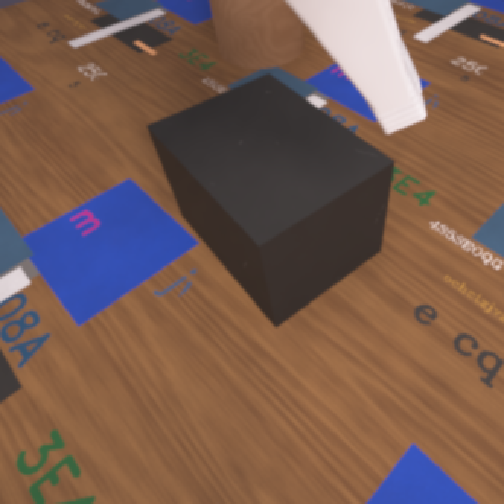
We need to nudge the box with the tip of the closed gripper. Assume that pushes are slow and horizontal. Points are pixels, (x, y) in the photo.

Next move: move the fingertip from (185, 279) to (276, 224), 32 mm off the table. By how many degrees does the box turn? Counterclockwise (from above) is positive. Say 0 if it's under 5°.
20

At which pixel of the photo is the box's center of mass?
(272, 192)

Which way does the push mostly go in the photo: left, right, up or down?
right
